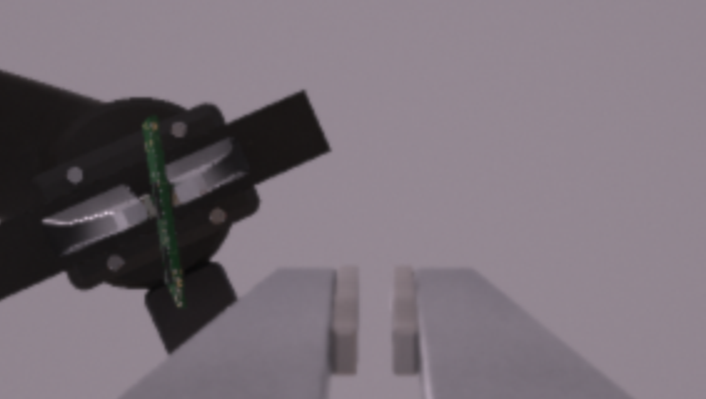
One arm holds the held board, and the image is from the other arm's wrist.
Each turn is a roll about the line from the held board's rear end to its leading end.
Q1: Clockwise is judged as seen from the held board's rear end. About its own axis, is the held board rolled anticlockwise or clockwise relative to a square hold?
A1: Anticlockwise
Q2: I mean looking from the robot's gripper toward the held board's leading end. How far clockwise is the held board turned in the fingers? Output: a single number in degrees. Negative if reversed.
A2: -15
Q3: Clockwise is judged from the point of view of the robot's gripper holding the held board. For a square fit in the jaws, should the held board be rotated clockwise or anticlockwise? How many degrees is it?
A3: 15 degrees clockwise
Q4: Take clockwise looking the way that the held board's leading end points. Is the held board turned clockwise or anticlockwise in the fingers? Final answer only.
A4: Anticlockwise
